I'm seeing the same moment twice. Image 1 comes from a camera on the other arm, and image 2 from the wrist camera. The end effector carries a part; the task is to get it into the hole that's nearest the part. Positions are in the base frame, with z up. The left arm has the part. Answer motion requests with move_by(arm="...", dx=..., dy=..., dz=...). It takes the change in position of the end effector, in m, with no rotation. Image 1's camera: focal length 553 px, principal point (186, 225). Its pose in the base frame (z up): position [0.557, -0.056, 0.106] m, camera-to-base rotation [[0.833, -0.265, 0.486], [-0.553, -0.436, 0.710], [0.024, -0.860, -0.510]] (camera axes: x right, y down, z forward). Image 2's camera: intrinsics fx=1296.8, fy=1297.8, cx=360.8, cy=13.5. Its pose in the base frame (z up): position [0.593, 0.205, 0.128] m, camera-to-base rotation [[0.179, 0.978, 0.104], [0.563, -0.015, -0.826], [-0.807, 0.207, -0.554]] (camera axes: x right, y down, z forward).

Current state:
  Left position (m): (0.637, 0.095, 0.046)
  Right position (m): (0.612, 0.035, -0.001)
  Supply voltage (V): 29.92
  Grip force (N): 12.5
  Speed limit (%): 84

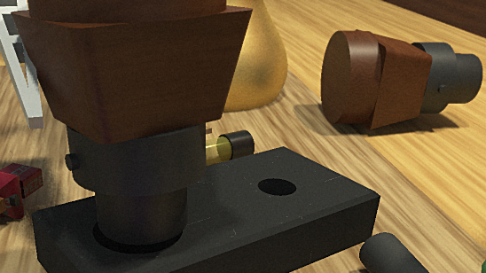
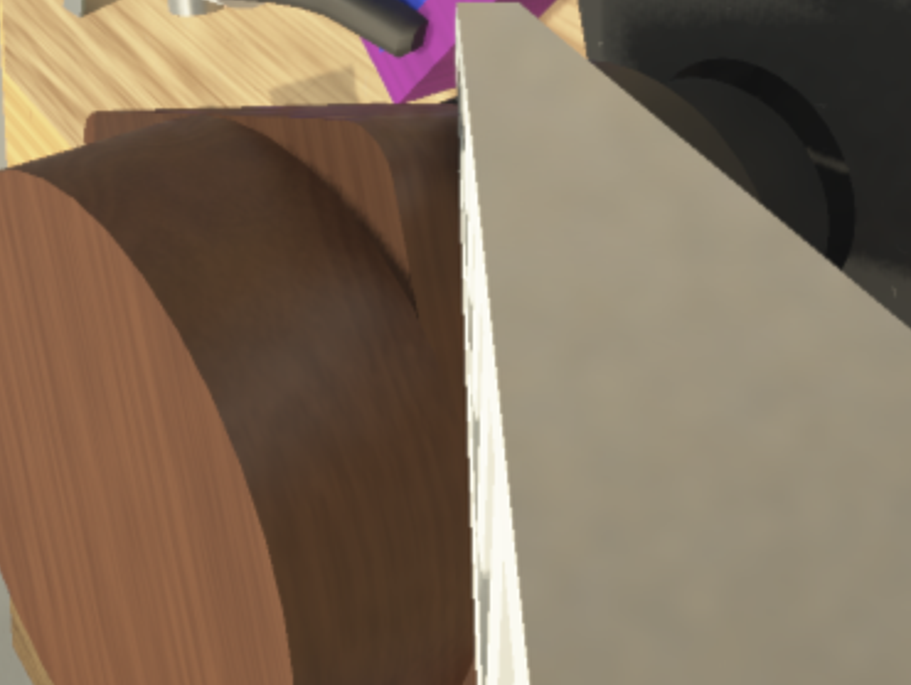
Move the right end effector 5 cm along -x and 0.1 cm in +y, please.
move_by(arm="right", dx=-0.050, dy=0.001, dz=0.000)
